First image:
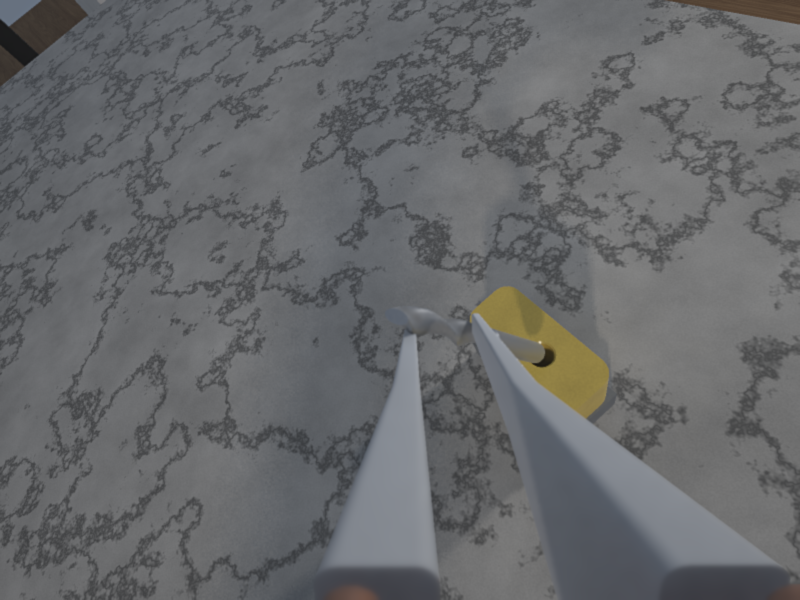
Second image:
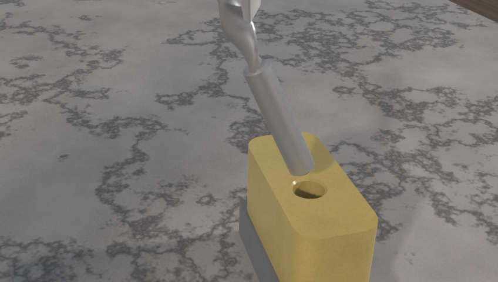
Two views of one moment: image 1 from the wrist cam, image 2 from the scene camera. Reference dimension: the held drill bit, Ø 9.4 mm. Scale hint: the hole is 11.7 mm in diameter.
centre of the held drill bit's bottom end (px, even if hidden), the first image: (535, 352)
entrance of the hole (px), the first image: (541, 354)
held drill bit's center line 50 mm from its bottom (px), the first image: (479, 338)
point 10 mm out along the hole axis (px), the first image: (539, 346)
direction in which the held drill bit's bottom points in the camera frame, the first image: [0.63, 0.19, 0.75]
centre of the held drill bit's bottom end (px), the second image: (302, 169)
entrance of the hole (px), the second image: (308, 188)
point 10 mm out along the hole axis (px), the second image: (310, 164)
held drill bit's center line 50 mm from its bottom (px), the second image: (247, 48)
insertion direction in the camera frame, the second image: [-0.02, 0.86, 0.50]
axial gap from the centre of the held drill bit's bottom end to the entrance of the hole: 9.0 mm
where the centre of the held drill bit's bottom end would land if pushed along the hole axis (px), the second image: (301, 190)
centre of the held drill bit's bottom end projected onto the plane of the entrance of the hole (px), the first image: (536, 359)
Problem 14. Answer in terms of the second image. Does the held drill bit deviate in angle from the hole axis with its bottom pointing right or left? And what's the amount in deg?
right, 23°
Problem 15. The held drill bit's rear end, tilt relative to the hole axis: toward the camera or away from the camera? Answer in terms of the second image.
toward
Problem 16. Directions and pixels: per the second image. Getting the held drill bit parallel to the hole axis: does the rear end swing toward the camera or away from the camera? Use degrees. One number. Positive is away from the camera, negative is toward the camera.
6
